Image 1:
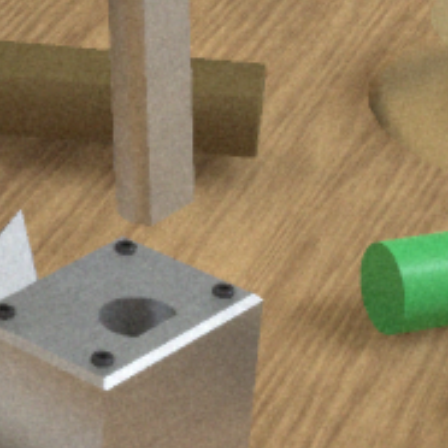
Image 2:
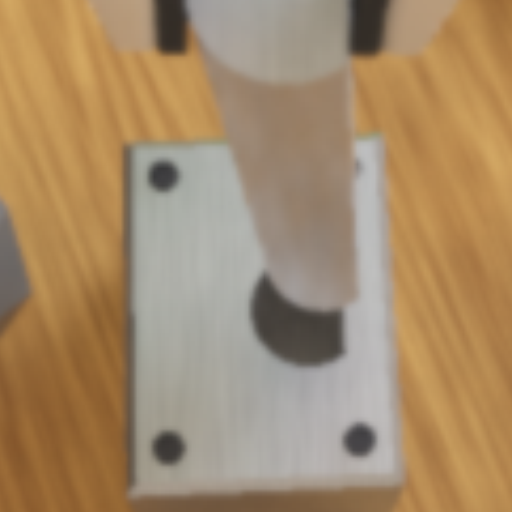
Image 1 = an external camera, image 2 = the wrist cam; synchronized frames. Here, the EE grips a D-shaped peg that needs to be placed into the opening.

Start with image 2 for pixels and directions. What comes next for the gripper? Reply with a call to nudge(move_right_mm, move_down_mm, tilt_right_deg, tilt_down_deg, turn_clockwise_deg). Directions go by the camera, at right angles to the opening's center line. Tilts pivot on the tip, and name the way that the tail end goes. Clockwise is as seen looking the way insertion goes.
nudge(-1.4, 1.2, 3, -5, -2)
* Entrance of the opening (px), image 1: (138,317)
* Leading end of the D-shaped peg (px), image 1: (156,206)
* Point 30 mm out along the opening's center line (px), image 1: (148,174)
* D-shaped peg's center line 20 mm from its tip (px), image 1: (152,109)
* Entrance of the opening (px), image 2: (308,308)
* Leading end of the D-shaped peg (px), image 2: (323,249)
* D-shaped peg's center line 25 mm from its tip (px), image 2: (317,203)
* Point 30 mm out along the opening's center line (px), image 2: (313,244)
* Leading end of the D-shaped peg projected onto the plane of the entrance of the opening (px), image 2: (319,299)
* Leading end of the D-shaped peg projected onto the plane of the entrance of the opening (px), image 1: (147,317)

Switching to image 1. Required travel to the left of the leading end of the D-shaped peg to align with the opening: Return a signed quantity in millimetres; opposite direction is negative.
2
